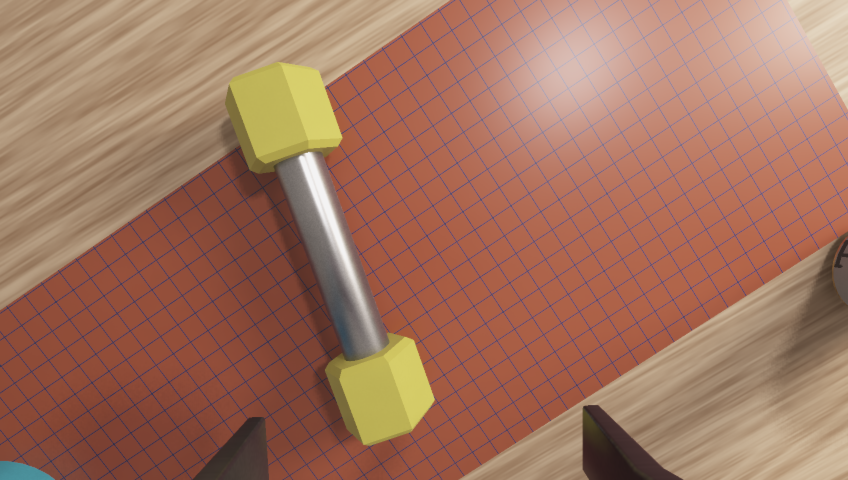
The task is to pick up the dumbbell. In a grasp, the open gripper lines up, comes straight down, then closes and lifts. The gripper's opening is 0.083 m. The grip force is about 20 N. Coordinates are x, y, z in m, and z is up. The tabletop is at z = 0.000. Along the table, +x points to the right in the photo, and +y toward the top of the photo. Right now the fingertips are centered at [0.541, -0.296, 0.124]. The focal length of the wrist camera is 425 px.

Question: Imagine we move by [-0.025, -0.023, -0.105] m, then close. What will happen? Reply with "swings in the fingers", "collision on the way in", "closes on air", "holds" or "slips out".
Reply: swings in the fingers

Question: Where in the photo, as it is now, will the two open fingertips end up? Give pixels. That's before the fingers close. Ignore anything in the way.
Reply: [292, 373] and [453, 368]

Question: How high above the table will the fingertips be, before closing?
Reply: 0.018 m
